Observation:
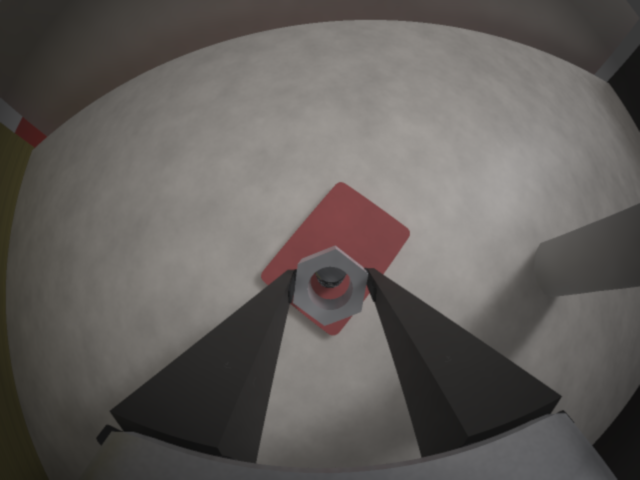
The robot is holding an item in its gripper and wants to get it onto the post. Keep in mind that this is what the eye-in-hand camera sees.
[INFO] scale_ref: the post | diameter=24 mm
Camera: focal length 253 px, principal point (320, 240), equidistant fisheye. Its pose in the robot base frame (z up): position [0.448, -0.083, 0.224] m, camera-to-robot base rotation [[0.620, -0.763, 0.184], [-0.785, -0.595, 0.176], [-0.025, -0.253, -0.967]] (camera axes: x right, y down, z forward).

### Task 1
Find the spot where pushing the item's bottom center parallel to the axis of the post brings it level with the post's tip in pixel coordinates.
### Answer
(329, 281)
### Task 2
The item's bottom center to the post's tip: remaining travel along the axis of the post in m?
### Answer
Can't tell exactly when looking along the axis: probably 0.002 to 0.020 m. A side view would settle it.
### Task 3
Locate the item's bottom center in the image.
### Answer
(330, 280)
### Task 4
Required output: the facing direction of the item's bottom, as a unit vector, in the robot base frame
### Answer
[0.26, 0.19, -0.95]
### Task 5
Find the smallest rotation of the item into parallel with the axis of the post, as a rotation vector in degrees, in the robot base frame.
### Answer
[-11, 15, 0]
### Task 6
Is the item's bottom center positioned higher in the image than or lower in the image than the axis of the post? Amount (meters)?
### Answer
0.011 m lower
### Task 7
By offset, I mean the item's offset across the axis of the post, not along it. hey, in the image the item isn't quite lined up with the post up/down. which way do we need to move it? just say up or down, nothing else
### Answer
up
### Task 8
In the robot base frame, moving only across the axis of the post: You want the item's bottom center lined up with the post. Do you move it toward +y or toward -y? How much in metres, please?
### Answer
0.006 m +y
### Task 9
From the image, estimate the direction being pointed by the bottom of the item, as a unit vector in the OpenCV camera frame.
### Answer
[0.03, -0.07, 1.00]
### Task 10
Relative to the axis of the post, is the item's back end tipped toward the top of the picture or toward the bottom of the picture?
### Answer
down
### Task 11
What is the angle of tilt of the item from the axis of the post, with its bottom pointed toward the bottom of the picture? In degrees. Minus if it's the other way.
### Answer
-19
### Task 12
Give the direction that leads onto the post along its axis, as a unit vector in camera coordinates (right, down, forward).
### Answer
[0.02, 0.25, 0.97]
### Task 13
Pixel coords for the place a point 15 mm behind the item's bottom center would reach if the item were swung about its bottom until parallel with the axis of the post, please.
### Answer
(330, 277)
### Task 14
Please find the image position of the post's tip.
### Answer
(331, 265)
